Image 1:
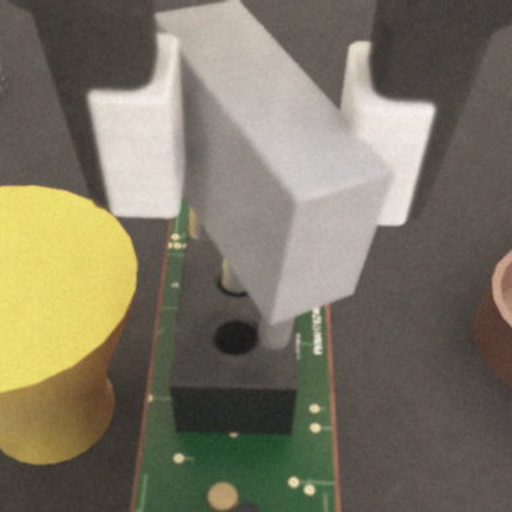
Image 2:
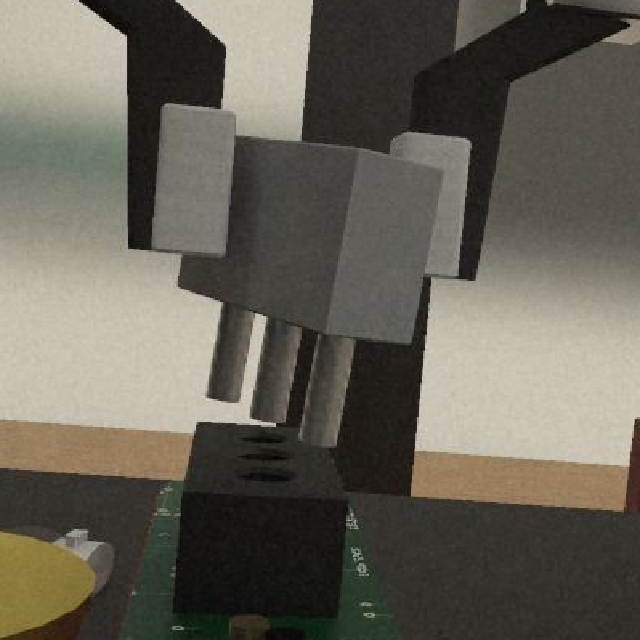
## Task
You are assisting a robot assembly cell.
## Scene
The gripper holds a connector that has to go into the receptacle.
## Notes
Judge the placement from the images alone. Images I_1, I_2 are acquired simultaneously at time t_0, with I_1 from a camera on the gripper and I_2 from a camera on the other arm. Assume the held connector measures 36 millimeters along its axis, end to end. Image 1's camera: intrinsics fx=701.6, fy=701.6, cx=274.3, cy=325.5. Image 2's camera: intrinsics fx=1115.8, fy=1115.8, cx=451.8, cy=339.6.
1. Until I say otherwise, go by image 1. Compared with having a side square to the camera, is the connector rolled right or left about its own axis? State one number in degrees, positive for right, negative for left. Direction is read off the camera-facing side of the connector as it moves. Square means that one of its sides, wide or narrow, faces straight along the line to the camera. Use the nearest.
34
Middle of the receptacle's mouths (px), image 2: (263, 454)
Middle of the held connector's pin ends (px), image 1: (236, 281)
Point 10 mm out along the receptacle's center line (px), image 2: (269, 382)
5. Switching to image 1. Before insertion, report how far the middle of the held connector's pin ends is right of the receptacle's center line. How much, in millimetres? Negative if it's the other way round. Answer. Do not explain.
-0.3
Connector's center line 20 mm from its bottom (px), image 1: (249, 187)
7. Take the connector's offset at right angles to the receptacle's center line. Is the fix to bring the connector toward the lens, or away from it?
Away from the lens, 5.8 mm.
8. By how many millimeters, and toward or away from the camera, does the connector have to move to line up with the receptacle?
5.8 mm away from the camera.
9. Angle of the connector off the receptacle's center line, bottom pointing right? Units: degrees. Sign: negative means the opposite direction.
-5
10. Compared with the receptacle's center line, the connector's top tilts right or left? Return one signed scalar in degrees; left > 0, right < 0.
-5
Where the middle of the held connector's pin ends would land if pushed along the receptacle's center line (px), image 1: (236, 304)
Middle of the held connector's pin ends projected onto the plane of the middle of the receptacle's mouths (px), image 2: (263, 463)
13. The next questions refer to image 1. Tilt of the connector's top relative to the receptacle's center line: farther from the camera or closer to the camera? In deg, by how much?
0 deg
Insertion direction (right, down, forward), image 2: [-0.10, 0.99, 0.09]
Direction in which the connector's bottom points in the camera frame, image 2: [-0.19, 0.98, 0.08]
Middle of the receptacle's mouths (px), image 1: (238, 278)
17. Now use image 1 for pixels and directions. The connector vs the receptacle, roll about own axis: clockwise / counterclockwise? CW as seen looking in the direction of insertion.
Counterclockwise
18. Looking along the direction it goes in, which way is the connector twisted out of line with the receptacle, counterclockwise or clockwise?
It's twisted 30° counterclockwise out of line.
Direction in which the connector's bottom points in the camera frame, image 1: [-0.13, 0.60, 0.79]
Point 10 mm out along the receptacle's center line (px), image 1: (238, 237)
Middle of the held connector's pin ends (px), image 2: (267, 419)
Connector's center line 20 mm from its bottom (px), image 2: (294, 270)
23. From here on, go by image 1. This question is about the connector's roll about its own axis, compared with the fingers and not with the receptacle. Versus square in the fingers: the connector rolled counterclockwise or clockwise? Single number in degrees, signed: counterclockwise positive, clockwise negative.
30
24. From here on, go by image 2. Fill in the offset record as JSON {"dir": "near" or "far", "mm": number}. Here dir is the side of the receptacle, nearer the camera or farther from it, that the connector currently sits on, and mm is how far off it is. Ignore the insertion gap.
{"dir": "near", "mm": 5.8}
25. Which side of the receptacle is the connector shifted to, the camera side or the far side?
The camera side, 5.8 mm.
